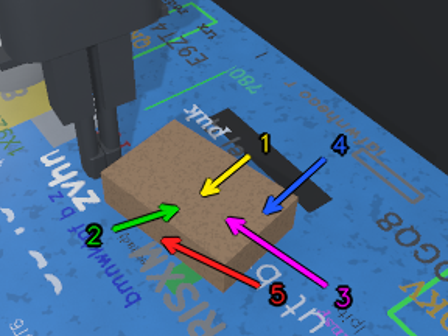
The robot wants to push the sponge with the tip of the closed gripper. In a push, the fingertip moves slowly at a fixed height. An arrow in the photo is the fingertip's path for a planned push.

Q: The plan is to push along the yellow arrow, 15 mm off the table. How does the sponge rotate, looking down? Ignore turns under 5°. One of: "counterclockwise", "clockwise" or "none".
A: none
